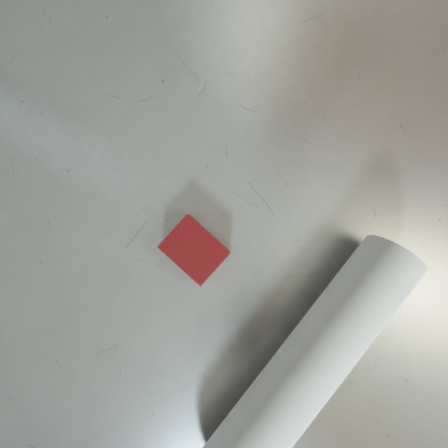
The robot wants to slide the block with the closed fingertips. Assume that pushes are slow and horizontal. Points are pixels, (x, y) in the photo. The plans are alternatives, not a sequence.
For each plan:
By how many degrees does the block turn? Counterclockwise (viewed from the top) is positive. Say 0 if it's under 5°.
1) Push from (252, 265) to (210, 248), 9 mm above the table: 10
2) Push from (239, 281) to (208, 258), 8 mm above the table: 0
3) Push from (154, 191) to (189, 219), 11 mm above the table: -13
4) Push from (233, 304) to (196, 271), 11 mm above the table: -18
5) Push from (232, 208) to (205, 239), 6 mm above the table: 0
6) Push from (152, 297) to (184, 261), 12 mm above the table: 0
